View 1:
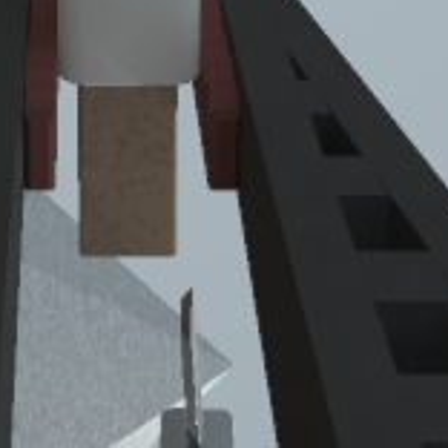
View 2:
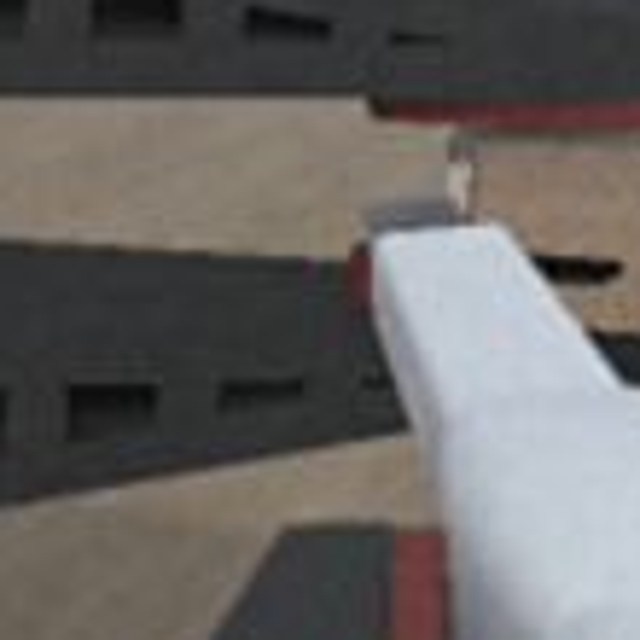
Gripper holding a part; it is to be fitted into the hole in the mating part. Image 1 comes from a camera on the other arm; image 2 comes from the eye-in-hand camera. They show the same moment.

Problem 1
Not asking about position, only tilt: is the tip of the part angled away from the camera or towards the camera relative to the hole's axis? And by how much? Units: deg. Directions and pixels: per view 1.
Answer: towards, 11.4 degrees
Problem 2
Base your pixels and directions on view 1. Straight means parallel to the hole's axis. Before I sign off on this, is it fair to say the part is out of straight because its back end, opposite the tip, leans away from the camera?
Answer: Yes
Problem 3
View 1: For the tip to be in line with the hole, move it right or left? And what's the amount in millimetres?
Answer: left, 4 mm
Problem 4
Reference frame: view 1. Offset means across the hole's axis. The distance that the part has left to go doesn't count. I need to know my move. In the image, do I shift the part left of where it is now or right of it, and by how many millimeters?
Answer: Left of it, 4 mm
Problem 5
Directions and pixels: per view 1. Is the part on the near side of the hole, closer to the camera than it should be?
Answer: Yes
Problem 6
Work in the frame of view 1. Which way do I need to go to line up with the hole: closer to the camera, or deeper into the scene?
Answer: Deeper into the scene.
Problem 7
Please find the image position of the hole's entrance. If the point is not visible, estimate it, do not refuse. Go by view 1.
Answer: (124, 210)
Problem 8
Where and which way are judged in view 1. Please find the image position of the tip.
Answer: (186, 314)
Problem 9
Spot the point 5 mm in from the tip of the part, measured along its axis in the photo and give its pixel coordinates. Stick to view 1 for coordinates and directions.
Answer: (190, 372)
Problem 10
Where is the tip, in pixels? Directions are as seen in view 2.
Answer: (403, 206)
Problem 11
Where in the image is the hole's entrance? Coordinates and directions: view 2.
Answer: (567, 271)
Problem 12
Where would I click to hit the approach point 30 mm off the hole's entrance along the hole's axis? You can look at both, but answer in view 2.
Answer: (582, 525)
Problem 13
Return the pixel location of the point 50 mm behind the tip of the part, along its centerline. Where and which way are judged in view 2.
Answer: (612, 600)
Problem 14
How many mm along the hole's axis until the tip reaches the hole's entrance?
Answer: 2 mm
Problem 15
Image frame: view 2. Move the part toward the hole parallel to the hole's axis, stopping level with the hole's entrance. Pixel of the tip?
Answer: (404, 195)
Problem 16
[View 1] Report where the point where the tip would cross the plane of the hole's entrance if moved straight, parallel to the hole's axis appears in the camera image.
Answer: (186, 291)
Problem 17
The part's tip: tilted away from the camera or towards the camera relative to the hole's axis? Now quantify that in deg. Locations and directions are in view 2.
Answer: away, 4.0 degrees
